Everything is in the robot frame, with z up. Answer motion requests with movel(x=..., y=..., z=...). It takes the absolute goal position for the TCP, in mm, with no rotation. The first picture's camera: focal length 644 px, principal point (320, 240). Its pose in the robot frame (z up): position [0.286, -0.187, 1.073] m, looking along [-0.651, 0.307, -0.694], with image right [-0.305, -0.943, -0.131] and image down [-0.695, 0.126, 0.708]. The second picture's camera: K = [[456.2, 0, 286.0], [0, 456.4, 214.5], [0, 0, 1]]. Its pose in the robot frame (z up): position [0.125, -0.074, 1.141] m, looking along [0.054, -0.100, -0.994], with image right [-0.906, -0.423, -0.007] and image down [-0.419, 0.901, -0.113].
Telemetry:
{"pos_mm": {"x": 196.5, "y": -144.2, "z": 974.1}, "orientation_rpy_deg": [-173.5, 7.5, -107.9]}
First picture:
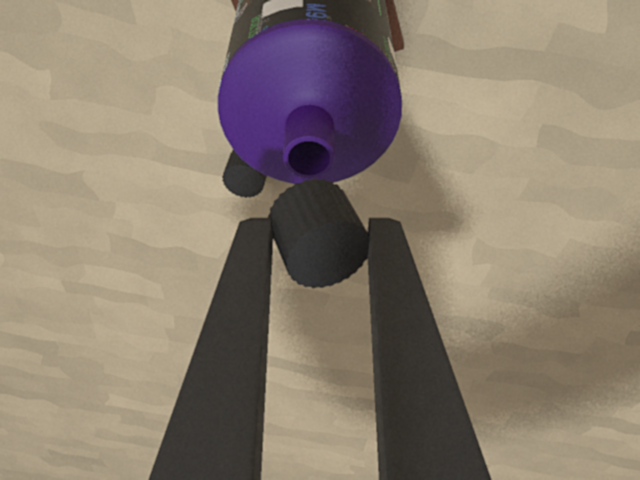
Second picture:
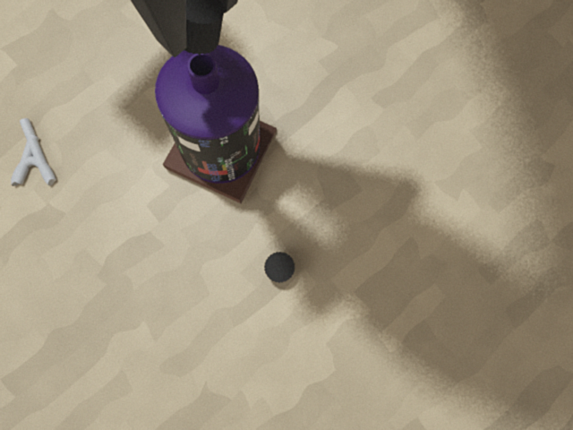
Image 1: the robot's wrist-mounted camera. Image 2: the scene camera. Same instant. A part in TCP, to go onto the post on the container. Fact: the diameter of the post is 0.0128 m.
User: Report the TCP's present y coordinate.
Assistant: -144.2 mm

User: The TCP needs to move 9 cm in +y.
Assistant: movel(x=196.5, y=-54.2, z=974.1)
